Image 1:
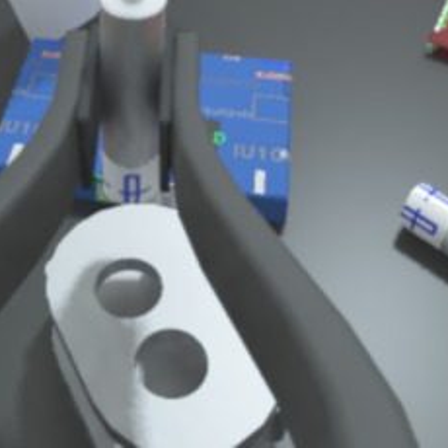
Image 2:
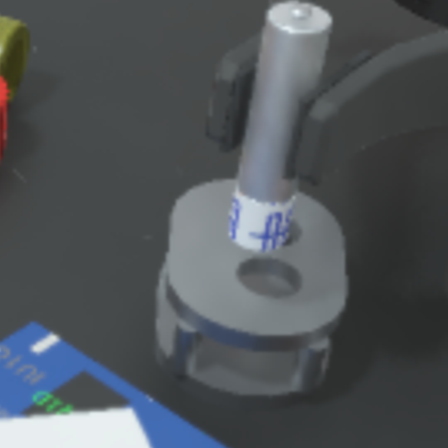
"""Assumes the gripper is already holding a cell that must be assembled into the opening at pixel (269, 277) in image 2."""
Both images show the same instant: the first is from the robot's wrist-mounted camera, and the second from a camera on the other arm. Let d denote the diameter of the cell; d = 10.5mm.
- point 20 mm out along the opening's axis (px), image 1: x=126, y=216
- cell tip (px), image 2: x=256, y=235
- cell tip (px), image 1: x=130, y=183
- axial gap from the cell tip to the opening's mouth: 16 mm
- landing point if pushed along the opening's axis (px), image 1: x=131, y=238
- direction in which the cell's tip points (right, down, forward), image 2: [-0.02, 0.78, 0.63]
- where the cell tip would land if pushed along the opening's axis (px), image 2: x=241, y=303
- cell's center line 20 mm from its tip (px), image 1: x=131, y=105
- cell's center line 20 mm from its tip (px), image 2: x=275, y=141

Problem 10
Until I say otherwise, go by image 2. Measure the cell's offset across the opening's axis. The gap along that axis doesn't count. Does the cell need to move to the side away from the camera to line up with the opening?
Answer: Yes
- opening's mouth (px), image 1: x=128, y=287

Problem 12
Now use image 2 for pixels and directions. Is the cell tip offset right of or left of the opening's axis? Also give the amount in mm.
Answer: 4 mm left

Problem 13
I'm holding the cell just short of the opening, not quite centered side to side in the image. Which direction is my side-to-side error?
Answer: Leftward.
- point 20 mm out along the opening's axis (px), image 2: x=290, y=191

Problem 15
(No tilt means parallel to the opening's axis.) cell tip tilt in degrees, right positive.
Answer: 2
